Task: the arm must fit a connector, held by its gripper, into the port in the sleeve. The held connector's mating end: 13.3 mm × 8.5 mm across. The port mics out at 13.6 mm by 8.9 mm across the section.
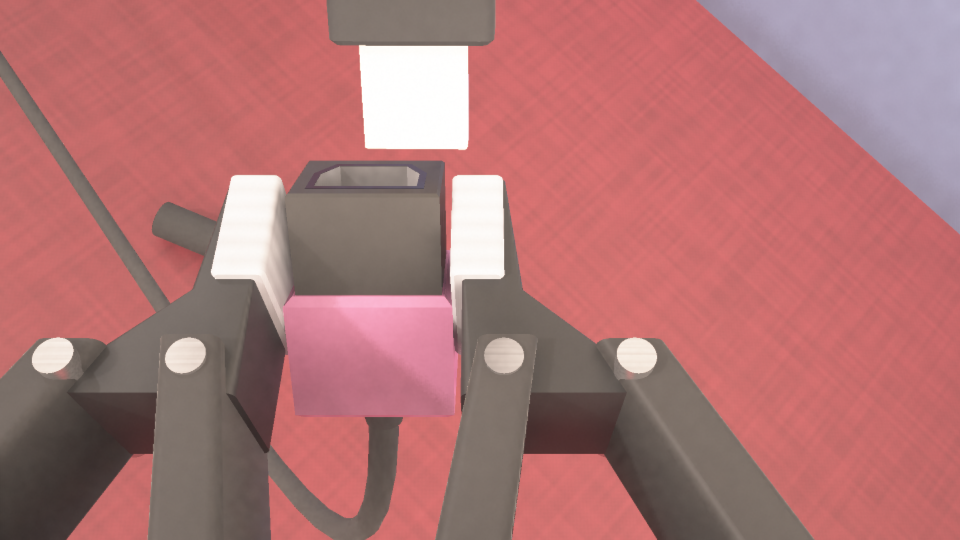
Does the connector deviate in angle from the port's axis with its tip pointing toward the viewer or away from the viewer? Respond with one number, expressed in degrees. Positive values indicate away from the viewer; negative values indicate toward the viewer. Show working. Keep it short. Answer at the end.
If it were straight, the connector would be seen about 74° from end-on
It's seen about 74° from end-on
Its back end leans 74 - 74 = 0°
Answer: 0
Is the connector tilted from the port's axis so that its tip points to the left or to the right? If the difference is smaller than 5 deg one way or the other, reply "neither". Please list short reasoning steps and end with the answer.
Tip at (419, 140)
10 mm back along its center line: (416, 65)
If it were straight, that would be at (416, 65)
The difference has a component of 0.0 px to the right
At about 7.71 px/mm, that's 0.0 / 7.71 = 0.0 mm
Its back end leans asin(0.0 / 10) = 0° that way
Answer: neither
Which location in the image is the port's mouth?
(369, 176)
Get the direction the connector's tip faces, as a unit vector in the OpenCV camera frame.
[0.00, 0.91, 0.42]
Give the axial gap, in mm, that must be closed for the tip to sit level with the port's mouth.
4.9 mm
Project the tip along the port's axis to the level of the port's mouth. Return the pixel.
(420, 175)
